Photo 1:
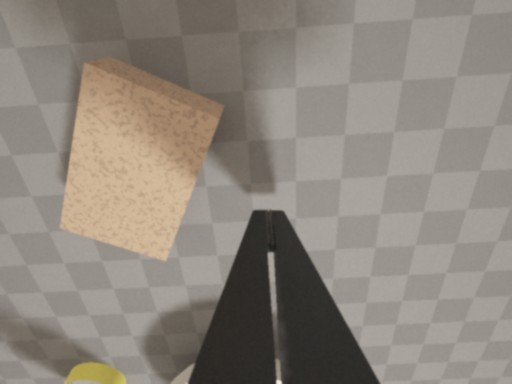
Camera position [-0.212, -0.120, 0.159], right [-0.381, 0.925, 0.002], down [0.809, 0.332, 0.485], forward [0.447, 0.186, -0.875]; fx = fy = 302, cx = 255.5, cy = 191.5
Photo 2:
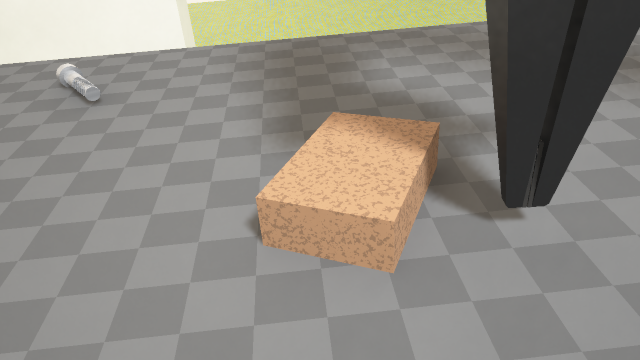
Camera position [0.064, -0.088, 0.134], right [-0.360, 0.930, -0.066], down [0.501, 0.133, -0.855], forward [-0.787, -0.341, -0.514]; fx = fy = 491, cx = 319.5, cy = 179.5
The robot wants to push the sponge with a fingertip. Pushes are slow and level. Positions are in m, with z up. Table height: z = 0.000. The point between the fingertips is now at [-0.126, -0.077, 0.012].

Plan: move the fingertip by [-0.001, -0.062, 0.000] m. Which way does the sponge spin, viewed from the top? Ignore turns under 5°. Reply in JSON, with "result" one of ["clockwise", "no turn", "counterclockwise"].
{"result": "no turn"}

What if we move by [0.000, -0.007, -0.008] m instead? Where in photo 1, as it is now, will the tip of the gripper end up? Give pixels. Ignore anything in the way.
[257, 202]
